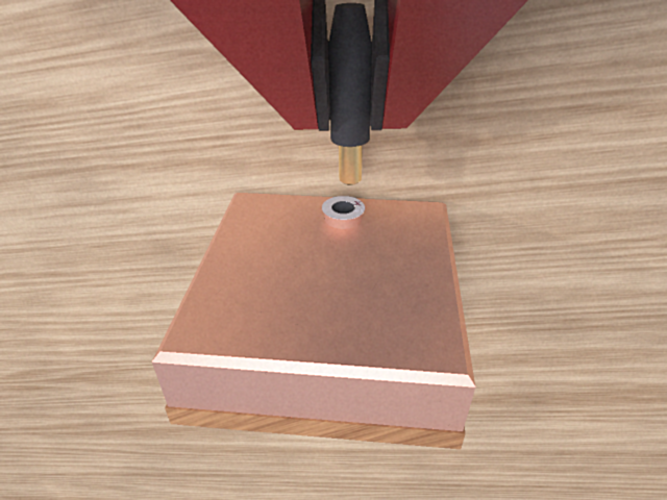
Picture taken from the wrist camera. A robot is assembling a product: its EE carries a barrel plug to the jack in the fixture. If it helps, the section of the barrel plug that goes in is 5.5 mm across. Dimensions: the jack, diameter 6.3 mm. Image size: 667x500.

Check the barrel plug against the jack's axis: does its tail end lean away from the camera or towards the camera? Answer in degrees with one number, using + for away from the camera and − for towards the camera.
+2
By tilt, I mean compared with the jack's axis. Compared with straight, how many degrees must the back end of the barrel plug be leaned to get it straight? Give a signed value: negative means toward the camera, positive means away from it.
-2°
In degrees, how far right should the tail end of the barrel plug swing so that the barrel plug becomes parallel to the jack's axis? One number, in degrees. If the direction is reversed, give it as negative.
+1
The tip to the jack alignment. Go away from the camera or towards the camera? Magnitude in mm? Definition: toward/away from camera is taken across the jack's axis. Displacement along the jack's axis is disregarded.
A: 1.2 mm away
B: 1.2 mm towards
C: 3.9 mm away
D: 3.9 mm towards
C
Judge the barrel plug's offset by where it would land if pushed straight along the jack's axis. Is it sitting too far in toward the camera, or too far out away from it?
Too far in toward the camera
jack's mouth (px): (343, 207)
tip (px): (350, 181)
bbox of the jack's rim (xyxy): [331, 201, 355, 214]
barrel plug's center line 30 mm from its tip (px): (350, 51)
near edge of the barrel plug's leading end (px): (350, 185)
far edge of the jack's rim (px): (343, 201)
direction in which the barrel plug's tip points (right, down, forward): [0.02, 0.81, 0.59]
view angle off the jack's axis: 57°
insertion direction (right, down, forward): [0.00, 0.79, 0.62]
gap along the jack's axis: 10.0 mm
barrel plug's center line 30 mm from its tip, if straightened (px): (353, 53)
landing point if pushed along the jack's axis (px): (349, 215)
